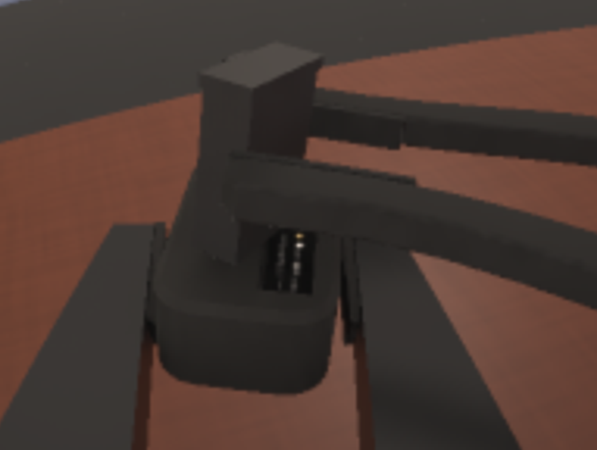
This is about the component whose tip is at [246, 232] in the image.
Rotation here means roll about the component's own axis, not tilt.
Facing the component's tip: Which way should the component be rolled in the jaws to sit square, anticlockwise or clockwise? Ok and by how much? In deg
25 degrees clockwise
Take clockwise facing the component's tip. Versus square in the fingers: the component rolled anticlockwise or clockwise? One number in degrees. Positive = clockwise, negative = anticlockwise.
-25
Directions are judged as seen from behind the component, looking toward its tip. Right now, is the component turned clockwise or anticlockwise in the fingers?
clockwise
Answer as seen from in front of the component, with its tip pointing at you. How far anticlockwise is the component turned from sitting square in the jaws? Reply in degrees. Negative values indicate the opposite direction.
25
